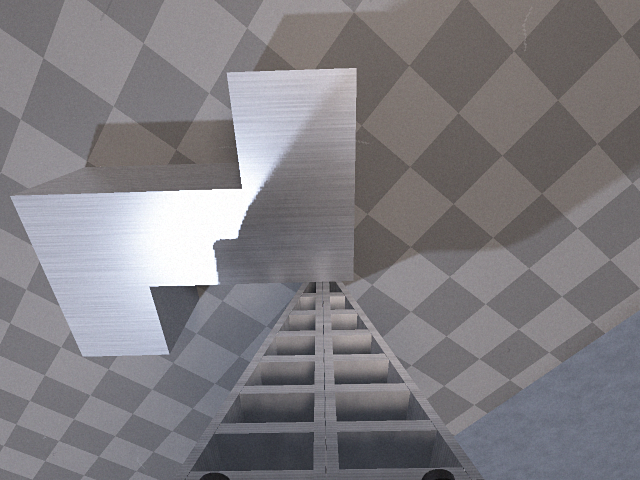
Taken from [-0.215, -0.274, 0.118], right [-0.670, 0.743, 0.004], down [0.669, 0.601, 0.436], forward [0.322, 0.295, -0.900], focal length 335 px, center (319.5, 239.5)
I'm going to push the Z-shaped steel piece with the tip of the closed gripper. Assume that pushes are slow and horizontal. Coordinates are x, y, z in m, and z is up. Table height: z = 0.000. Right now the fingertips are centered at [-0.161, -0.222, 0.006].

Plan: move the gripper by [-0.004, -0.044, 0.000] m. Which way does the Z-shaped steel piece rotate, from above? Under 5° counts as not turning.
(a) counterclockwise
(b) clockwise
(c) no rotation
a

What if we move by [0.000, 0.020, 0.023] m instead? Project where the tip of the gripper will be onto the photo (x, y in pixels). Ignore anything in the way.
[364, 354]

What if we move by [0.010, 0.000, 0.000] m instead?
[305, 301]
